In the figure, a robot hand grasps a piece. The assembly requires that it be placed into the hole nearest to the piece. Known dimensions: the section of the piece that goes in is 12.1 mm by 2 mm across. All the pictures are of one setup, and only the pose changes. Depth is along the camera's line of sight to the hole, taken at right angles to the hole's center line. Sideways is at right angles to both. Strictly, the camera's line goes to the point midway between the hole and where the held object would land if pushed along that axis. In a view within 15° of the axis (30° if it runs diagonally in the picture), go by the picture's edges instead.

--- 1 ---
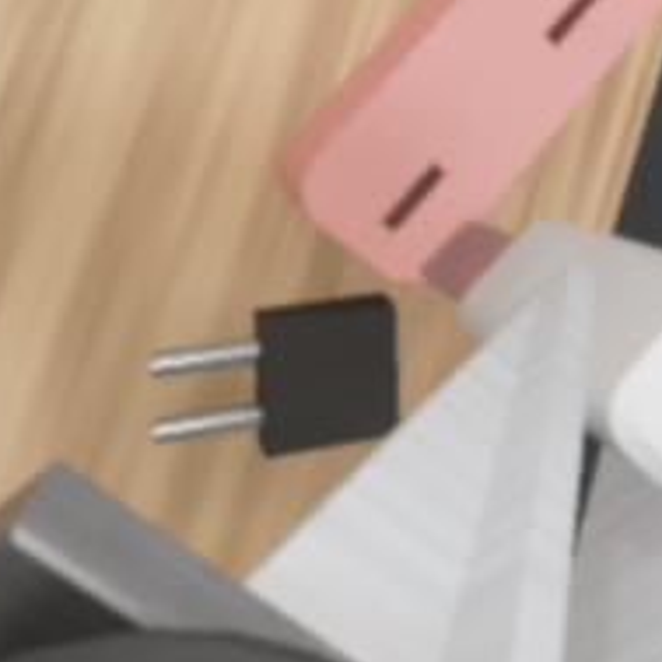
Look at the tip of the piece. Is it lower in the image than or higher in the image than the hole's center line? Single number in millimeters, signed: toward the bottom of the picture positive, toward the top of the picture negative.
7.0
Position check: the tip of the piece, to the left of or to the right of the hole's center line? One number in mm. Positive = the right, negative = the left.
2.5
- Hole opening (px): [415, 198]
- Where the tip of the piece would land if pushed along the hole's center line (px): [429, 237]

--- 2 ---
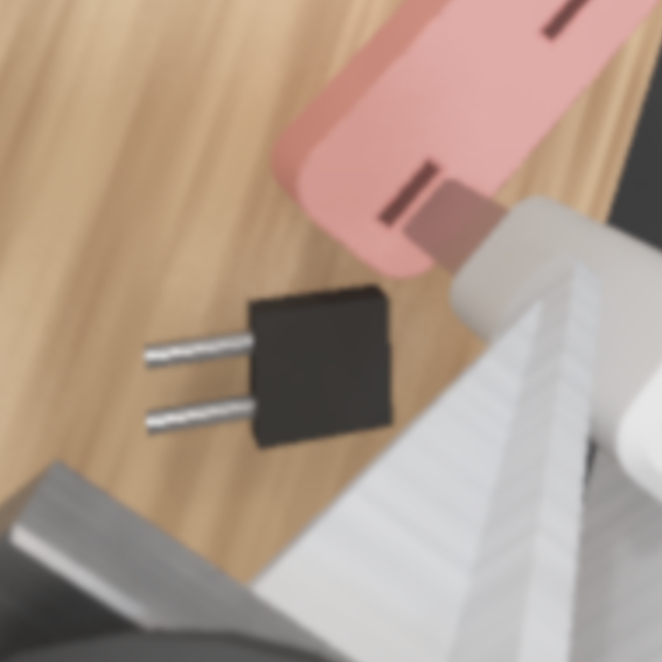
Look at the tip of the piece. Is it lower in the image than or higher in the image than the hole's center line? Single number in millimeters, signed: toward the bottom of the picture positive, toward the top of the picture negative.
0.0
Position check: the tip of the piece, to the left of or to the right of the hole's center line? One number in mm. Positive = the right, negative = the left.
0.0
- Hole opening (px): [410, 194]
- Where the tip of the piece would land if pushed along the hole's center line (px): [410, 194]

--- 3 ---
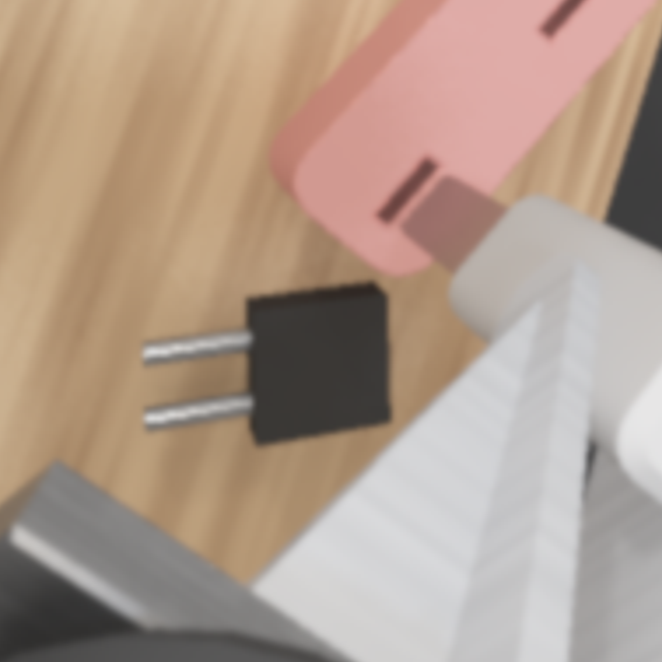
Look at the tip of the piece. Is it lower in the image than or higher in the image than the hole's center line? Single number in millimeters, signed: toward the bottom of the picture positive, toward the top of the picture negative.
0.0
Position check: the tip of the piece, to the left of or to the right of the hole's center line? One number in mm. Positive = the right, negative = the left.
0.0
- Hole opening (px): [408, 191]
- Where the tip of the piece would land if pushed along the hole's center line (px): [408, 191]

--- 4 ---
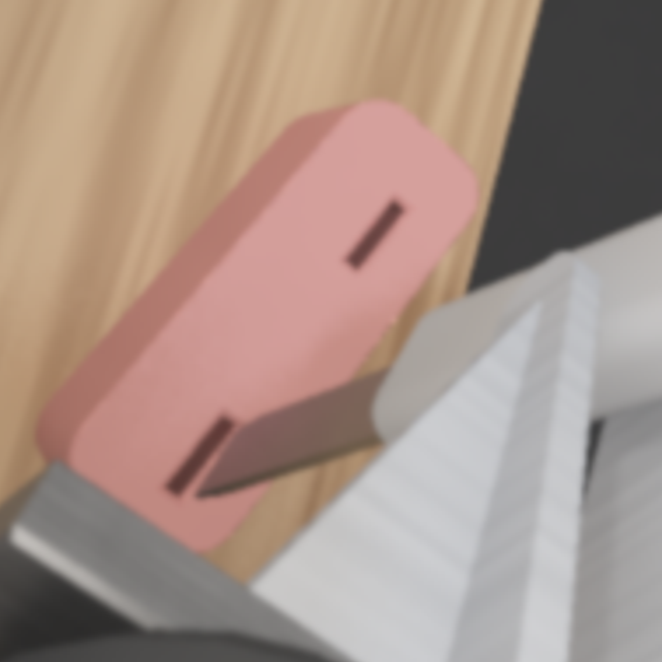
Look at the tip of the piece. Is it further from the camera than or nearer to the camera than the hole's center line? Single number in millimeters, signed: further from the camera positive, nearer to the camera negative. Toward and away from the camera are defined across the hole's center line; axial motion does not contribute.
-2.2
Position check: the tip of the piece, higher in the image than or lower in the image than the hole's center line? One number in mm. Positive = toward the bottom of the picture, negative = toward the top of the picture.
-0.1
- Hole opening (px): [202, 456]
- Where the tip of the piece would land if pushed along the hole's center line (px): [190, 449]

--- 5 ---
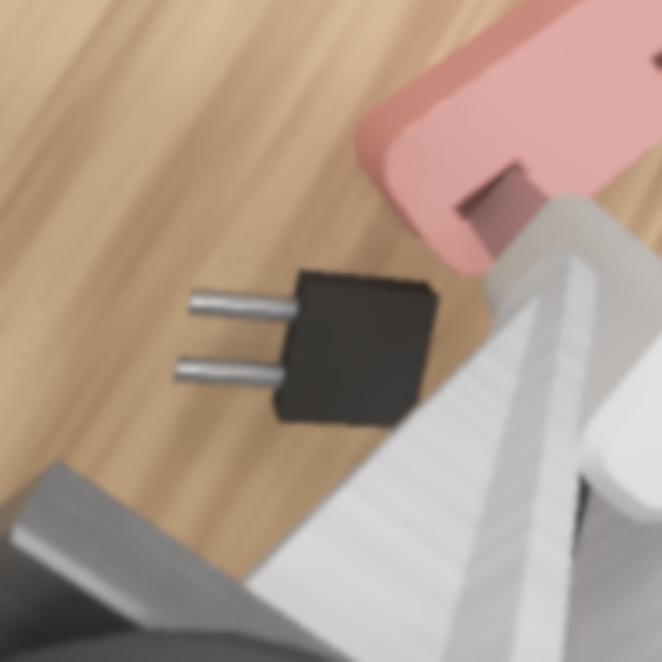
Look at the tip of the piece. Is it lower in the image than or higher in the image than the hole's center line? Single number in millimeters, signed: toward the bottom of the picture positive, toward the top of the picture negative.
0.0
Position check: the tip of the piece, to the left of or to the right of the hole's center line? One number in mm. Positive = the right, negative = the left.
-0.3
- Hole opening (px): [491, 191]
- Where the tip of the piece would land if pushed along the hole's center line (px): [490, 192]

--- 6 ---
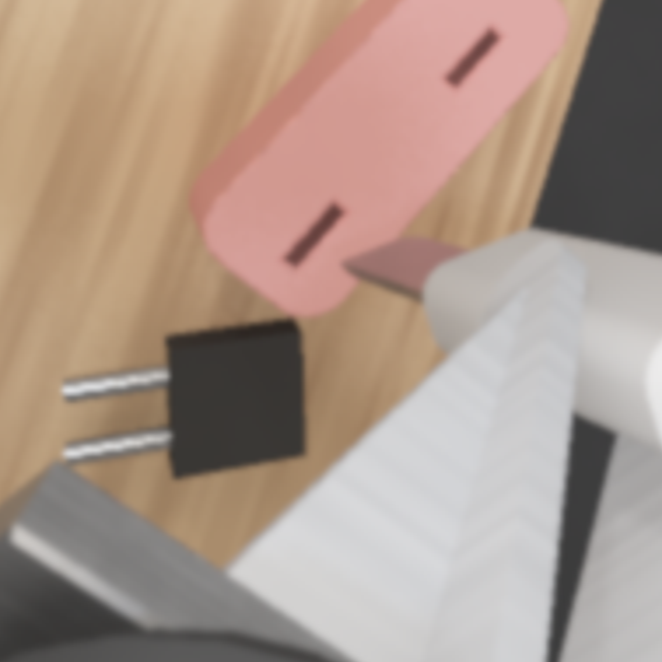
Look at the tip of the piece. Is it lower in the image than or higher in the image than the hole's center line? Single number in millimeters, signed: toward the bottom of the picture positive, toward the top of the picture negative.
-2.7
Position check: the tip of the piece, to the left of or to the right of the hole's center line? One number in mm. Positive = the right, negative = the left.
4.3
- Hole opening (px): [315, 236]
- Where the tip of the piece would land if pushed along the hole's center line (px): [339, 220]

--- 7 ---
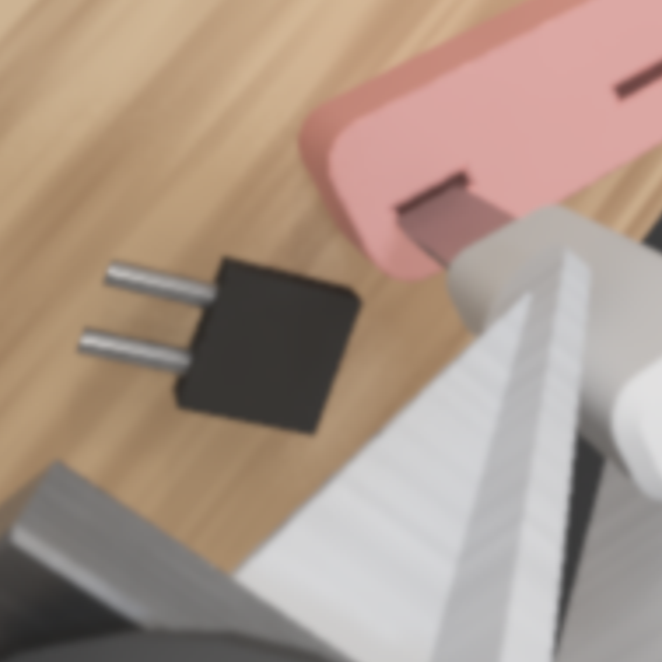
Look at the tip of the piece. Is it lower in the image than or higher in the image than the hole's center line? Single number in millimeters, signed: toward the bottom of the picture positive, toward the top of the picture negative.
1.0
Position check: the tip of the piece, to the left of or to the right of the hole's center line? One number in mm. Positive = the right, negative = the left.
-1.8
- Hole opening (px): [434, 197]
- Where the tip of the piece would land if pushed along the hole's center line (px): [423, 203]

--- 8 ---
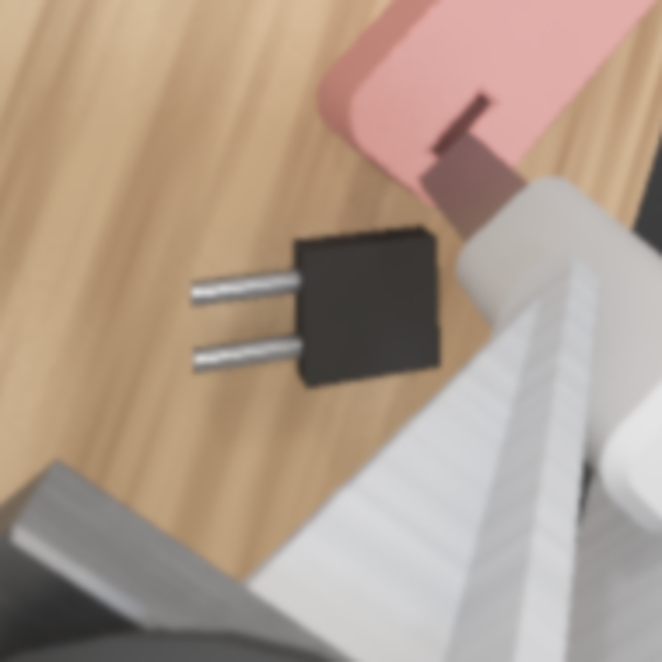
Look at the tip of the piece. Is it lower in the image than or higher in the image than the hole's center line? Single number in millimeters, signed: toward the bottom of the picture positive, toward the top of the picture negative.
4.4
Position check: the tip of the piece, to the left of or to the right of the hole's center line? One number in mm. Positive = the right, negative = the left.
-3.9
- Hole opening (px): [462, 127]
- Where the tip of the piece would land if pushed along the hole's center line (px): [439, 154]
